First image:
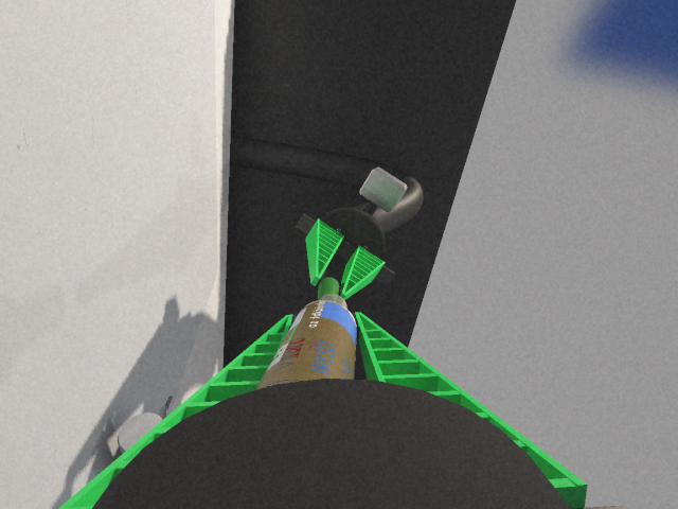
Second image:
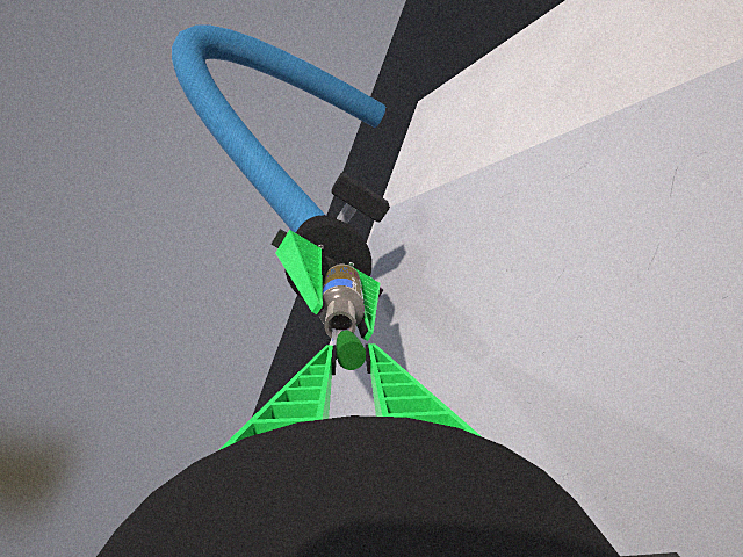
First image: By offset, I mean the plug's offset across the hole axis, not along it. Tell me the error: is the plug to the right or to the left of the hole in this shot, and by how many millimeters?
To the left, 4.0 millimeters
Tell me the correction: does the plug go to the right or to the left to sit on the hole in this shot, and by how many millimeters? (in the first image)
To the right, 4.0 millimeters
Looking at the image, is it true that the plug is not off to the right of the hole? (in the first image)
Yes
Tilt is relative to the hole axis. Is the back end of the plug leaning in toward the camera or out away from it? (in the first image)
toward
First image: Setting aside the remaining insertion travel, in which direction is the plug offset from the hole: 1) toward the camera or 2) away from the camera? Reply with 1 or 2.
2
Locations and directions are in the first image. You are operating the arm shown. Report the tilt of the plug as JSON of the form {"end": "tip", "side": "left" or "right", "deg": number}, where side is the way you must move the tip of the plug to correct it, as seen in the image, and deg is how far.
{"end": "tip", "side": "left", "deg": 5}
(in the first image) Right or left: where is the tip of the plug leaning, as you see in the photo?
right
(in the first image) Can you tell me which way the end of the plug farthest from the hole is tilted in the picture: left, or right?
Left
